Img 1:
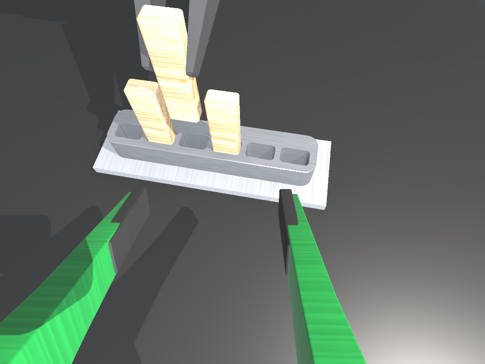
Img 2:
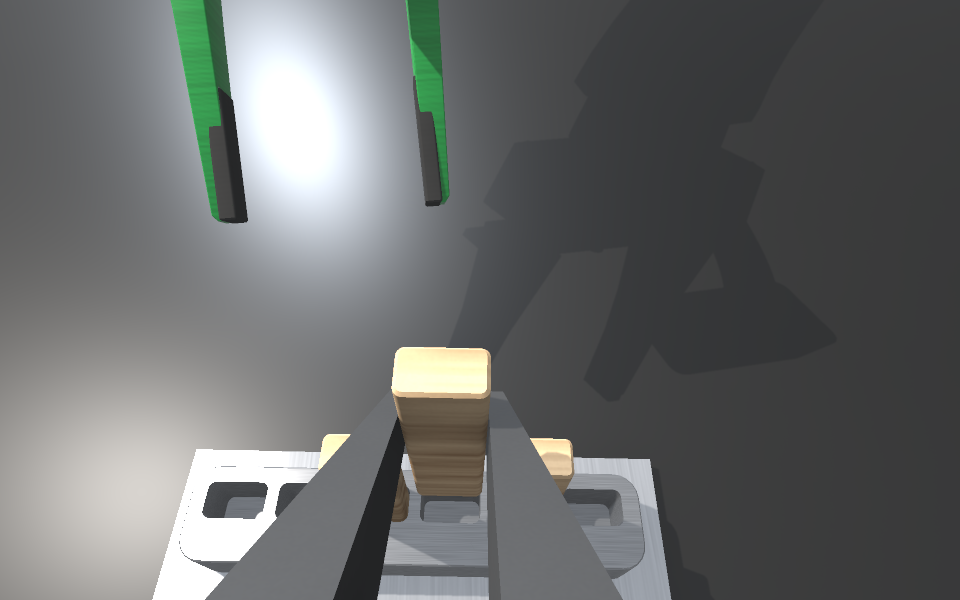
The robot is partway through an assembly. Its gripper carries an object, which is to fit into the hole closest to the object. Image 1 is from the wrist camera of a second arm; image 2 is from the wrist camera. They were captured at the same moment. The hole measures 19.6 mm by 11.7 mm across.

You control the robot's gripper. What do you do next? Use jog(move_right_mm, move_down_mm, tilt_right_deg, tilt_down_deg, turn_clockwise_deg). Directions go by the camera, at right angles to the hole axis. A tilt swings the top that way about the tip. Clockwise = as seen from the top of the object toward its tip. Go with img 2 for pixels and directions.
jog(-0.3, 0.1, 0, 0, 0)

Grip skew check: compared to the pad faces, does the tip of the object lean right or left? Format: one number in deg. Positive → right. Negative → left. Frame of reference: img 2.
0
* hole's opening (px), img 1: (193, 141)
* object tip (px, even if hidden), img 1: (186, 114)
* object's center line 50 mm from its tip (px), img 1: (168, 48)
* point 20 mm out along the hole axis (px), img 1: (189, 123)
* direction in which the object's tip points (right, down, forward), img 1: [0.01, 0.45, 0.89]
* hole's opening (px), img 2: (450, 504)
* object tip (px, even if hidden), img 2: (450, 477)
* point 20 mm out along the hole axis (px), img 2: (449, 487)
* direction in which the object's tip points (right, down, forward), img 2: [-0.02, 0.56, 0.83]
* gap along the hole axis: 29 mm
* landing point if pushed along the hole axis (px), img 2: (451, 503)
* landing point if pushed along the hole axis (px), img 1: (193, 141)

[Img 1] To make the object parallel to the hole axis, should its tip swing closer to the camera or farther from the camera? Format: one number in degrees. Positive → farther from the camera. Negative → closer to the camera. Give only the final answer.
0
